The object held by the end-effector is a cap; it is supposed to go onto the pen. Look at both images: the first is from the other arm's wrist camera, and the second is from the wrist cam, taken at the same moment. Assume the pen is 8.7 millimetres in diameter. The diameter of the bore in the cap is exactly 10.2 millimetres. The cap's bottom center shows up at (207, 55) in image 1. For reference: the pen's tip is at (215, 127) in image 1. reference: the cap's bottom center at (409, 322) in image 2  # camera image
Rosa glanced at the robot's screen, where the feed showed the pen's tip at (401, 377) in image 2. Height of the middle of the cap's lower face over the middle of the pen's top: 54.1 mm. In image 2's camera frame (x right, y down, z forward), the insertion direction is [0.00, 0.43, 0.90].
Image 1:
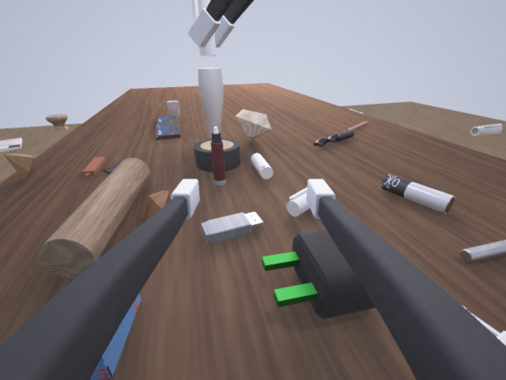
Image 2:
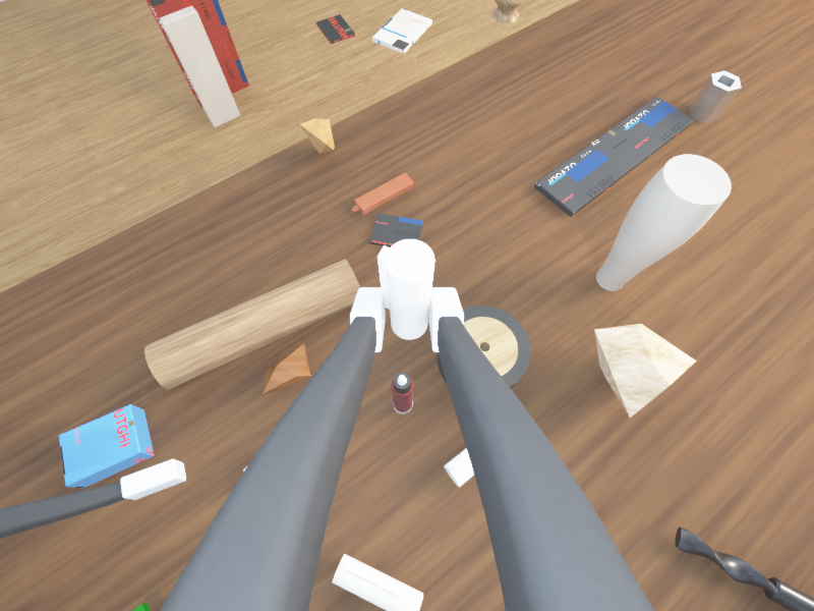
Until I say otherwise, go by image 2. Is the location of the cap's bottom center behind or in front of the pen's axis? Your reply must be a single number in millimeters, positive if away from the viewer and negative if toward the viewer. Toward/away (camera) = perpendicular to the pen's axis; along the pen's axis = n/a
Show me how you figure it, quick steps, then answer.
Image 2: bottom at (409, 322), pen at (401, 377)
Image 1: bottom at (207, 55), pen at (215, 127)
Let g be the gap along the axis, d the offset away from image 2's camera, and s the offset to the right in image 2
s ≈ 3.1 mm
In image 2 it looks 18.2 mm out along the axis: 0.28 g + 0.96 d - 0.03 s = 18.2
In image 1 it looks 53.6 mm out along the axis: 0.97 g + 0.12 d + 0.21 s = 53.6
Solving: g = 54.2 mm, d = 3.3 mm
Answer: 3.3
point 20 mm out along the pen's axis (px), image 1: (213, 102)
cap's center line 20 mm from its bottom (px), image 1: (205, 25)
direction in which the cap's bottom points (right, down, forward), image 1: [0.02, 0.89, 0.46]
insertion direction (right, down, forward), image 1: [0.02, 0.89, 0.46]
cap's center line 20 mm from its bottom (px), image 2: (409, 296)
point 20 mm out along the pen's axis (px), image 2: (401, 363)
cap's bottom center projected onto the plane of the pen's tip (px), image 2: (408, 370)
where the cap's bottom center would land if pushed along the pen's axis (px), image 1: (213, 125)

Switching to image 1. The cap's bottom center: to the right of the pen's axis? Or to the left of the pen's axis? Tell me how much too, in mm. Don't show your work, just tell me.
1.4 mm left
